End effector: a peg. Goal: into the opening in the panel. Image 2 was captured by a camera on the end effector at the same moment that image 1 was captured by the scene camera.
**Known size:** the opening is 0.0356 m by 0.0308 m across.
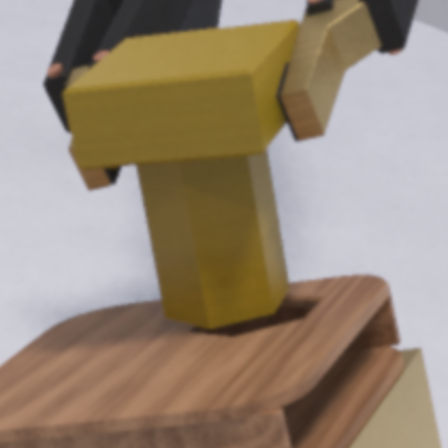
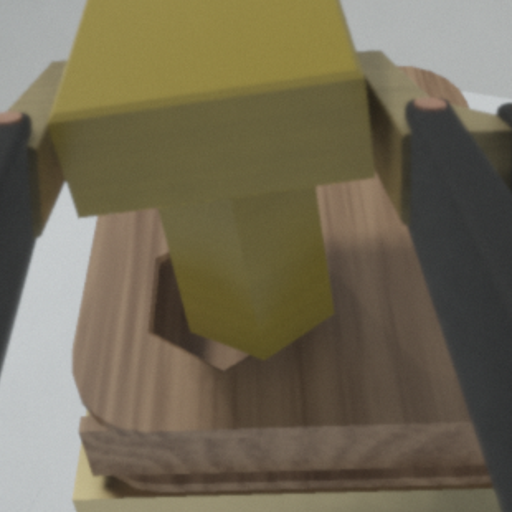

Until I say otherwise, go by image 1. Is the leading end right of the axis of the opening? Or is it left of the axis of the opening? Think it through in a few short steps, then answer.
Leading end at [227, 302], opening at [256, 314]
Gap along the axis ≈ 3.7 mm
Pushed straight in, it lands at [230, 315]
Its miss has a component of 25.4 px left
Scale that way ≈ 3.75 px/mm
Offset = 25.4 / 3.75 = 6.8 mm
Answer: Left
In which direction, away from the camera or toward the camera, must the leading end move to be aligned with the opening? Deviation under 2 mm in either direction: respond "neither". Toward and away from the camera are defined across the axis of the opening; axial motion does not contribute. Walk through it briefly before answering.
Image 1: leading end at [227, 302], opening at [256, 314]
Image 2: leading end at [259, 288], opening at [223, 291]
Let g be the gap along the axis, d the offset away from image 1's camera, and s the offset to the right in image 1
s ≈ -6.8 mm
In image 1 it looks 4.8 mm out along the axis: 0.97 g + 0.25 d = 4.8
In image 2 it looks -0.5 mm out along the axis: 0.59 g - 0.78 d - 0.21 s = -0.5
Solving: g = 3.6 mm, d = 5.2 mm
Answer: Toward
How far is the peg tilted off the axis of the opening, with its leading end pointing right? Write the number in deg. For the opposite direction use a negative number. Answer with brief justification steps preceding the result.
Leading end at [227, 302]
50 mm back along its center line: [196, 125]
If it were straight, that would be at [186, 122]
The difference has a component of 9.0 px right
At about 3.85 px/mm, that's 9.0 / 3.85 = 2.3 mm
Its tail end leans asin(2.3 / 50) = 3° that way, so its leading end points left
Answer: -3
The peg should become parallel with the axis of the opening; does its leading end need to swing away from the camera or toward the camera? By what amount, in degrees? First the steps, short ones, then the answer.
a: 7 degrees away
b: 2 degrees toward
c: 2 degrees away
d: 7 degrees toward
If it were straight, the peg would be seen about 76° from end-on
It's seen about 69° from end-on
Its tail end leans 76 - 69 = 7° toward the camera, so its leading end points away from the camera
Answer: d
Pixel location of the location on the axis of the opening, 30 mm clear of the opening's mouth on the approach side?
[232, 206]
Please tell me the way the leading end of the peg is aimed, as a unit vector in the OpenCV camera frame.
[0.20, 0.92, 0.34]
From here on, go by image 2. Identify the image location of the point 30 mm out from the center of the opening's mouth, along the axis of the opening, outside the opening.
[212, 198]
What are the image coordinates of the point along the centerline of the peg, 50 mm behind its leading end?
[222, 103]
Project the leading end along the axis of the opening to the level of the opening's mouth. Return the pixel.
[260, 298]
